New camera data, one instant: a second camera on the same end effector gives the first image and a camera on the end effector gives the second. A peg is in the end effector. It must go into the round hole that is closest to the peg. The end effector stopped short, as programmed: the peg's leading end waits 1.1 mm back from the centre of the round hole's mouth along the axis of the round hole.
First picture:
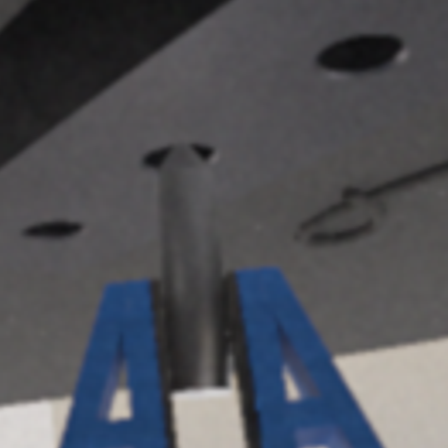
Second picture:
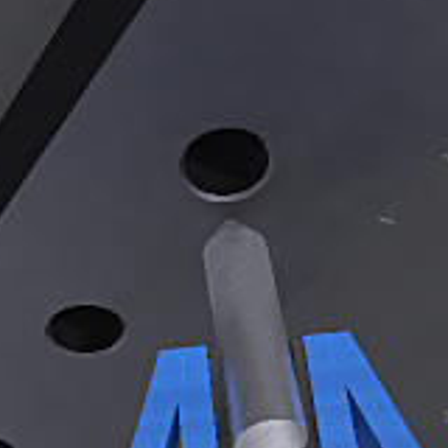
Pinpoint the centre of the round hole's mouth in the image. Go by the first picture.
(178, 159)
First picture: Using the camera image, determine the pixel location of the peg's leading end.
(181, 145)
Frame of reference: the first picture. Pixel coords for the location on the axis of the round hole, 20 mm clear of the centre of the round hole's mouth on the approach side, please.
(196, 315)
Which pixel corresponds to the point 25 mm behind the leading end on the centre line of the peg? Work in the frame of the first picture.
(198, 356)
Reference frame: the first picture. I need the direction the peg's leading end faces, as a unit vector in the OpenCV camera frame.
[-0.07, -0.97, 0.25]
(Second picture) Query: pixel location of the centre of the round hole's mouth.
(226, 166)
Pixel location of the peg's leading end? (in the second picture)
(230, 225)
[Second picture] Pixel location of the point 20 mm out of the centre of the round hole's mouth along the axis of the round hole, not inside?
(247, 306)
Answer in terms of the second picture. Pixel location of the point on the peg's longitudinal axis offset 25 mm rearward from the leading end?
(264, 405)
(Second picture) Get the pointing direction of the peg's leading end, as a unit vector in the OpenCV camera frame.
[-0.13, -0.76, 0.64]
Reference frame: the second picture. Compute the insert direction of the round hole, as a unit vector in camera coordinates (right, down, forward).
[-0.09, -0.76, 0.64]
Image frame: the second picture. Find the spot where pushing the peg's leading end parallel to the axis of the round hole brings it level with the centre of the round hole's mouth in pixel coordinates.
(229, 218)
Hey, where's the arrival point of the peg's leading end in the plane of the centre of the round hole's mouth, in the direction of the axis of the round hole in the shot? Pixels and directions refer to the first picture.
(180, 136)
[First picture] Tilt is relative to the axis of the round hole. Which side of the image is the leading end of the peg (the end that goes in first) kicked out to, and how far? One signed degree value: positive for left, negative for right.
-2°
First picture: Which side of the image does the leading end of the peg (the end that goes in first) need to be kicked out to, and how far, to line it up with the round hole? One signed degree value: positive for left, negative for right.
2°
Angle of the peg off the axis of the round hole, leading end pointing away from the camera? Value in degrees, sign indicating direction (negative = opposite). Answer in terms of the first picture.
0
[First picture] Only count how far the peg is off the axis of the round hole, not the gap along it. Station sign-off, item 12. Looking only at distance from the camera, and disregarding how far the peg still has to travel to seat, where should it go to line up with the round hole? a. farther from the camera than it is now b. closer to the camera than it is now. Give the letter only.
a
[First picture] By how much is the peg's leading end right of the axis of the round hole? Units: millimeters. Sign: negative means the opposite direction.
0.5
